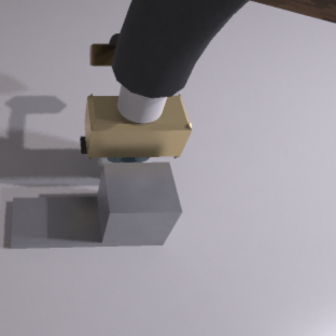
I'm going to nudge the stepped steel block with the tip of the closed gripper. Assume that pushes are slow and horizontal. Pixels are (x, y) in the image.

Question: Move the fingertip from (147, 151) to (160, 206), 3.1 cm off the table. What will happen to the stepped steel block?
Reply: It slides, and turns clockwise by about 20° (seen from above).

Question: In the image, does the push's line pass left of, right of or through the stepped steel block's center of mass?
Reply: Right of it

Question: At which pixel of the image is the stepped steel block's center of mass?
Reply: (121, 208)

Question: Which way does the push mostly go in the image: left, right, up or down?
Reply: down
